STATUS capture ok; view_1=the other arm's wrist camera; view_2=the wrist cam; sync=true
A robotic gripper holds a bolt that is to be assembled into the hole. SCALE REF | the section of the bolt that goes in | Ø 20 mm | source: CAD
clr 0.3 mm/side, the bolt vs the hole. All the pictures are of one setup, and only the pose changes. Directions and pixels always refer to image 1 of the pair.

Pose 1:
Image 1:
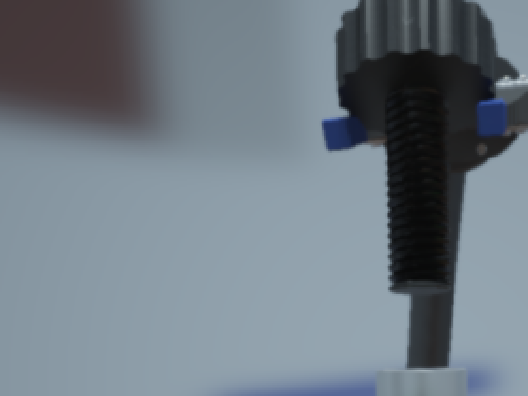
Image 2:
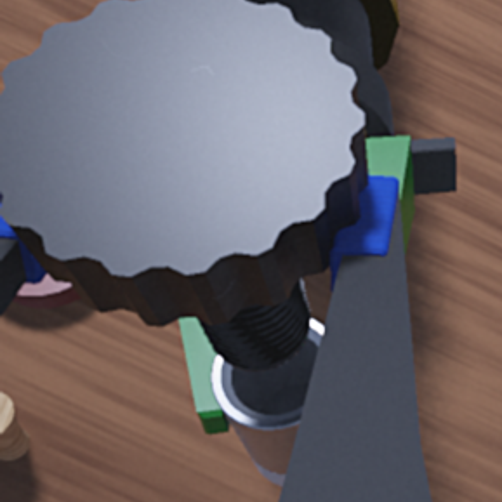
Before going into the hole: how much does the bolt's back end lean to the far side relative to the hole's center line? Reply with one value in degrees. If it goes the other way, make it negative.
0

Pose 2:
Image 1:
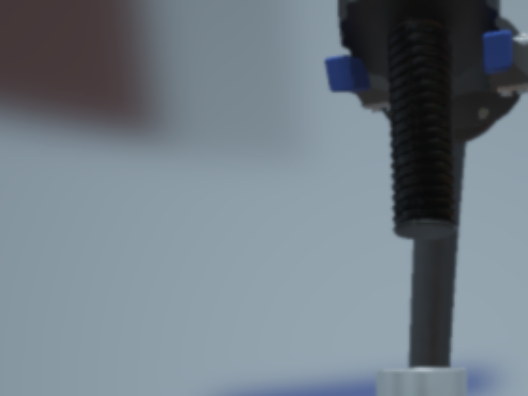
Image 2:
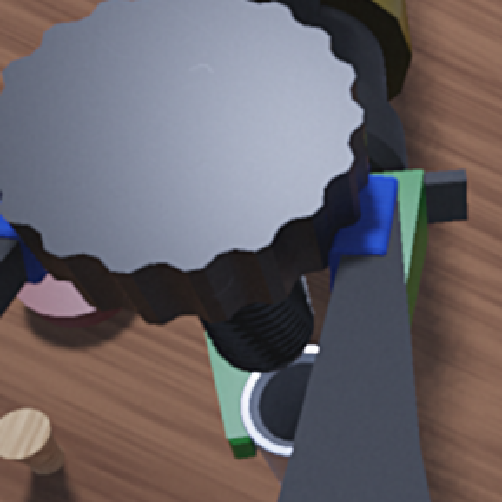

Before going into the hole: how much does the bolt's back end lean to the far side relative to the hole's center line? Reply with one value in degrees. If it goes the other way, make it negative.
-1

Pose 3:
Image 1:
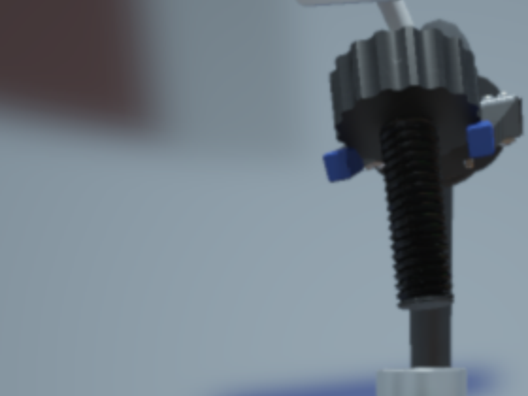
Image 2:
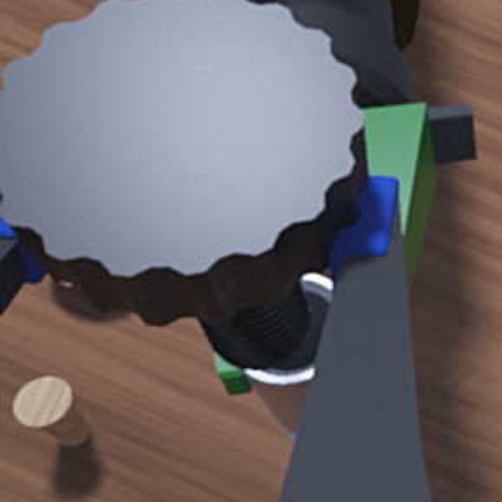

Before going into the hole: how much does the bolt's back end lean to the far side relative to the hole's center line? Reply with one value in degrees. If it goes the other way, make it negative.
+1

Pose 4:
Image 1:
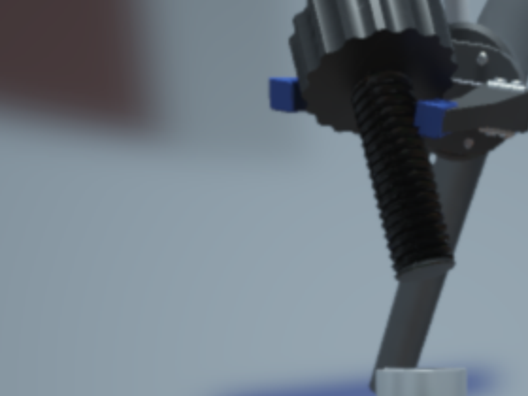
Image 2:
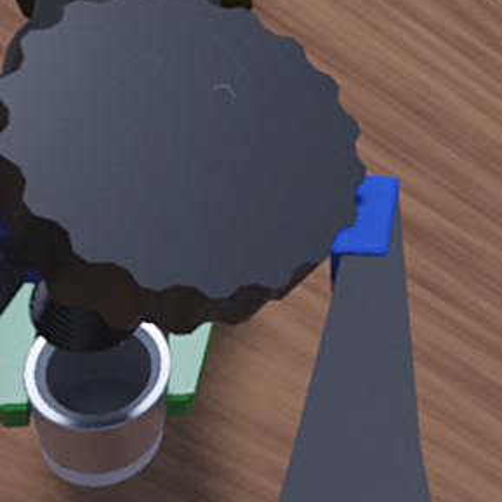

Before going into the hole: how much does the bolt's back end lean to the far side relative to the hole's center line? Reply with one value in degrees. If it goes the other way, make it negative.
+2
